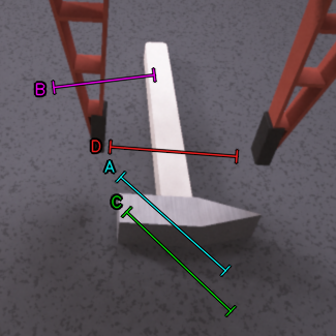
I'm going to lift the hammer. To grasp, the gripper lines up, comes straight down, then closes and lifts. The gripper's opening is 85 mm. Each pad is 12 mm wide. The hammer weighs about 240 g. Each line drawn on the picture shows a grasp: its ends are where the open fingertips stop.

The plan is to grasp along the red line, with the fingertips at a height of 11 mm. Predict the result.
It's held firmly, and lifts cleanly.
